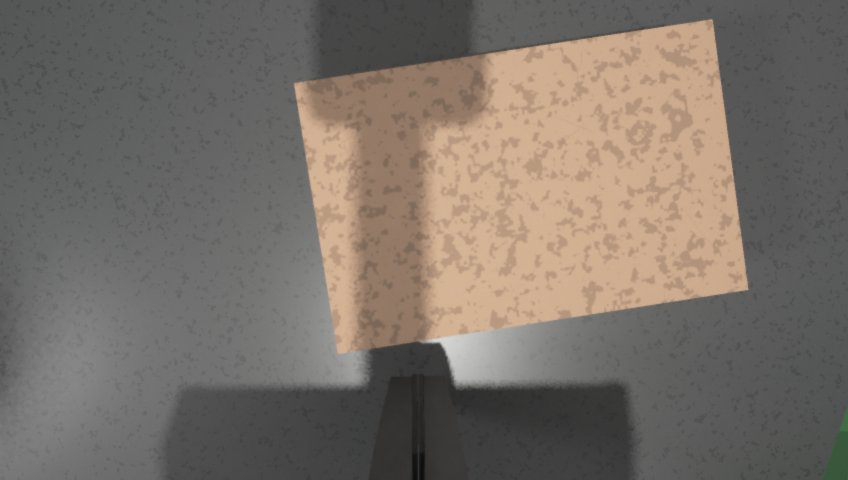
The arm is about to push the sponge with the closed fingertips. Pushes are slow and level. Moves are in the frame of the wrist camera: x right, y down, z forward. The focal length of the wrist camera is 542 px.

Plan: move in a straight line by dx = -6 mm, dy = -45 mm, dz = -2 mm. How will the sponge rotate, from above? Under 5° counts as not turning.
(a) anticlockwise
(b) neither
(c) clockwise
c
